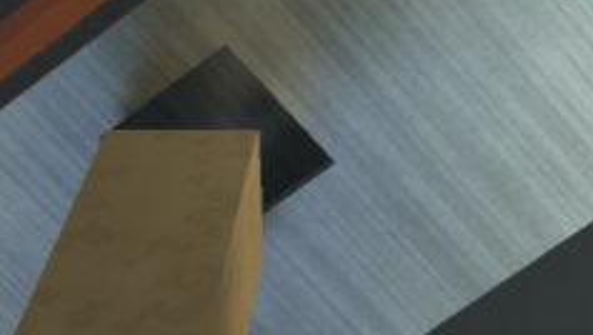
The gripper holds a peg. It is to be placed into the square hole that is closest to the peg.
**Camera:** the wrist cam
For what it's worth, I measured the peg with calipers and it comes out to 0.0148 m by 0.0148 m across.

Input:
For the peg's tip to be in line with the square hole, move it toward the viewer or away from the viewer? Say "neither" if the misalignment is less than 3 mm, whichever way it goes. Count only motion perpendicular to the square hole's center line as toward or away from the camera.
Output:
toward
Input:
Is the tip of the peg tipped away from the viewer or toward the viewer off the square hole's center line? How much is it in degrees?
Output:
0 deg
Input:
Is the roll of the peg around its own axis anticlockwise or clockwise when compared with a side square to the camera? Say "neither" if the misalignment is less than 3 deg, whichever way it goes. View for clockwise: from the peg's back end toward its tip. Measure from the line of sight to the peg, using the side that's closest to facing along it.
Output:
anticlockwise
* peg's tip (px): (186, 196)
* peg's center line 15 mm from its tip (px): (154, 295)
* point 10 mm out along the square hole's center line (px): (199, 210)
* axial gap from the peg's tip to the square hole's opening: 2 mm
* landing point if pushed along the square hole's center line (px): (190, 182)
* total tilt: 0 deg
